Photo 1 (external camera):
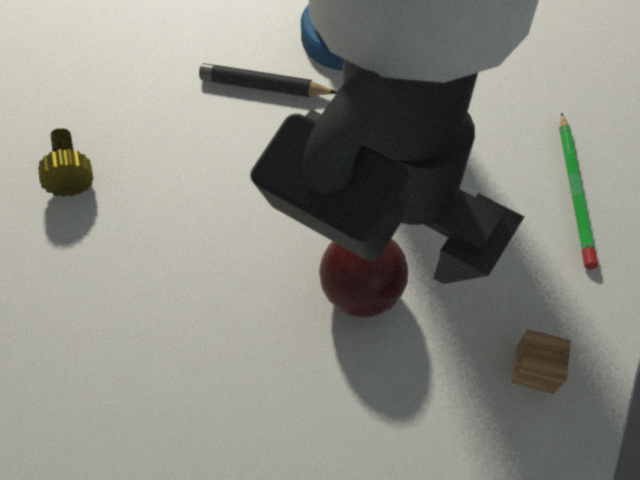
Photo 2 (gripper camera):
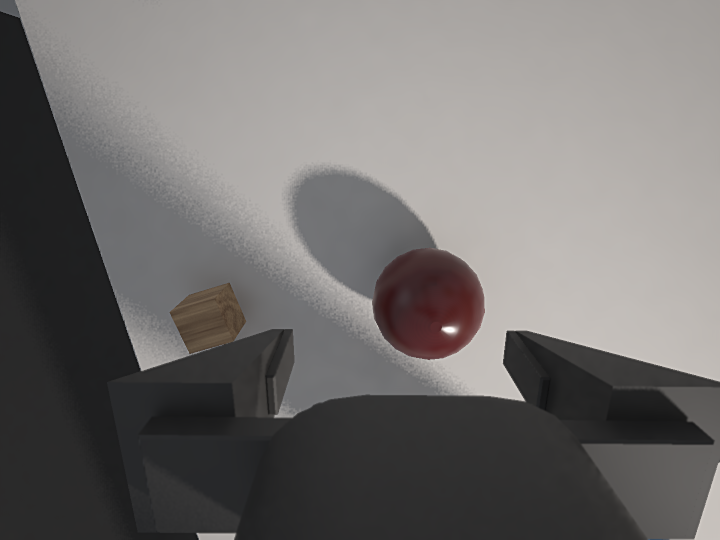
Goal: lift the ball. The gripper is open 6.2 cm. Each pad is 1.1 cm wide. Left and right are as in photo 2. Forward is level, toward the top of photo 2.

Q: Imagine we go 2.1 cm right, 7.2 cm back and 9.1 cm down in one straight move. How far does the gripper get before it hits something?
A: All the way
